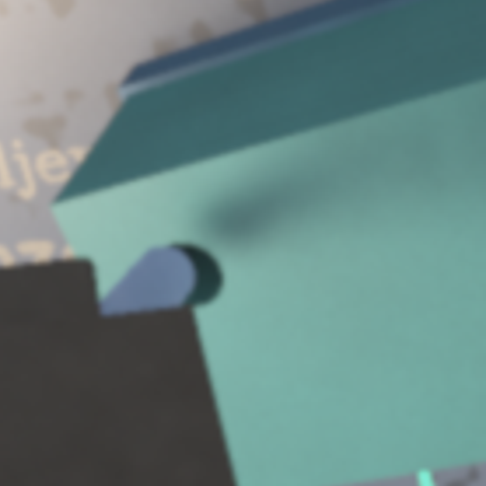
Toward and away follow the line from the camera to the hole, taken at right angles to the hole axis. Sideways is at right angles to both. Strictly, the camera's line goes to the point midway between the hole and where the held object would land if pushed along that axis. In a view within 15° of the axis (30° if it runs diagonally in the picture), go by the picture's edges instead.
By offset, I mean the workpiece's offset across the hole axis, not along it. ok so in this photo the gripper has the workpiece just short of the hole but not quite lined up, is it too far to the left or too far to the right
too far to the left

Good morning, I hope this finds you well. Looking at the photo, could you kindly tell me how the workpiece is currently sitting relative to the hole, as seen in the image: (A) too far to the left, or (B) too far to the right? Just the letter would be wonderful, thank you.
A

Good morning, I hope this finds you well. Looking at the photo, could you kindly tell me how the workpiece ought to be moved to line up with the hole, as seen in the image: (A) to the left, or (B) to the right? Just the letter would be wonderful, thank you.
B

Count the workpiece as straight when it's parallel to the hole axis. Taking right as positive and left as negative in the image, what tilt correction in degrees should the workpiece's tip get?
-5°

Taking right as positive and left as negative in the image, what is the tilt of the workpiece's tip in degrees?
5°

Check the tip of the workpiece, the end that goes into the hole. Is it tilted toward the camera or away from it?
Away from it

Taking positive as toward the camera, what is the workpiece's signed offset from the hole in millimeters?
+4 mm

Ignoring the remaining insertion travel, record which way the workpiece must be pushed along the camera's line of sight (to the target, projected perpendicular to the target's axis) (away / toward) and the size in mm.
Away, 4 mm

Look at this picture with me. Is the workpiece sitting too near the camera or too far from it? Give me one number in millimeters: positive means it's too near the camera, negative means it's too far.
+4 mm
